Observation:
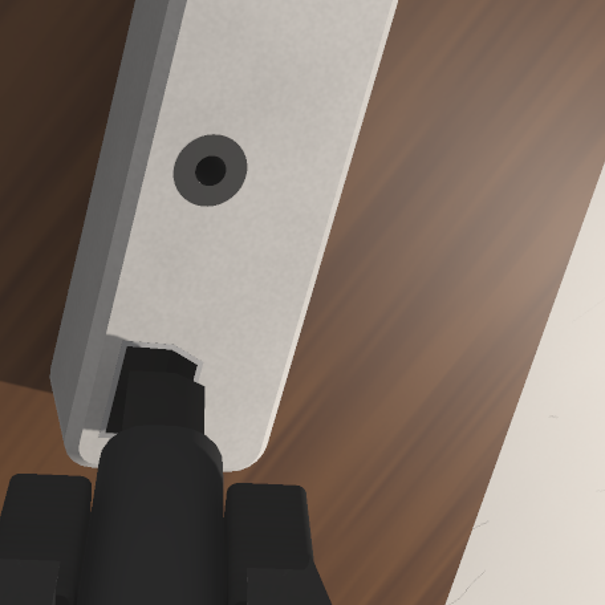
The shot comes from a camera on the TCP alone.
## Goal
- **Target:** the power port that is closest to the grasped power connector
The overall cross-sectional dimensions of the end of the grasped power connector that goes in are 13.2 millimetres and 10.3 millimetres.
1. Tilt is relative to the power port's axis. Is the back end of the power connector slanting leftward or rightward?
It slants leftward.

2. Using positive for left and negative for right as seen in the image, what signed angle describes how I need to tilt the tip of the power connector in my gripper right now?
17°

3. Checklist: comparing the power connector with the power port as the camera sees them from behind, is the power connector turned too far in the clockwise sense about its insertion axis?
No
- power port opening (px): (153, 392)

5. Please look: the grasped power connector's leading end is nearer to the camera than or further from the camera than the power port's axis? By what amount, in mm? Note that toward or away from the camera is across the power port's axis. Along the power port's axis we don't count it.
further, 0.4 mm
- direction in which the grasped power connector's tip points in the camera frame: [-0.04, -0.41, 0.91]
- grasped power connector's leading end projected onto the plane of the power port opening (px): (158, 392)

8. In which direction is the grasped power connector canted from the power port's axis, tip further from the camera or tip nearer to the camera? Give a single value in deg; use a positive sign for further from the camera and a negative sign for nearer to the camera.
-1
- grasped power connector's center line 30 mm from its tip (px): (152, 593)
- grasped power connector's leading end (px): (165, 410)
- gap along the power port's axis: 4.5 mm
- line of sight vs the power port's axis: 35°
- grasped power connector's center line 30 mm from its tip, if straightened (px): (225, 563)
